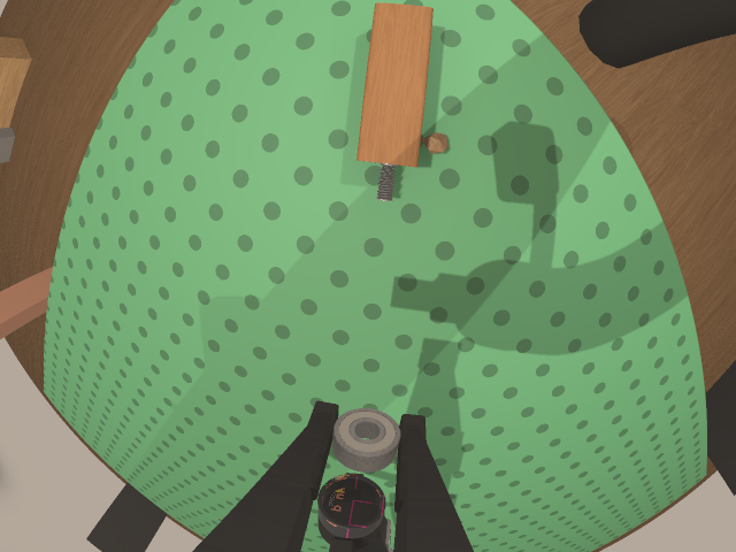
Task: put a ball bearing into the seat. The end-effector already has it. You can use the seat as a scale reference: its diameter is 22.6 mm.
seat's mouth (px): (352, 499)
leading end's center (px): (364, 447)
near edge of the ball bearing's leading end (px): (361, 472)
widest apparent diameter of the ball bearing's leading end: 64 px
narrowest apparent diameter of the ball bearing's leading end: 47 px
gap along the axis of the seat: 25.6 mm
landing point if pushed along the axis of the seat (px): (358, 485)
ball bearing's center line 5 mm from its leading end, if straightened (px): (366, 437)
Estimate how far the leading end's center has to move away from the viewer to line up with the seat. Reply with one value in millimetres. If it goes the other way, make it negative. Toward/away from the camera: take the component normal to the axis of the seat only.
-7.2
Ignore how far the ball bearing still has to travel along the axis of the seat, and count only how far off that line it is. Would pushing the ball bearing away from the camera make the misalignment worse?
Yes
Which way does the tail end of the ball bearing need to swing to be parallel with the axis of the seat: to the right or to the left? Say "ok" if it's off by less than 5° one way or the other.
ok
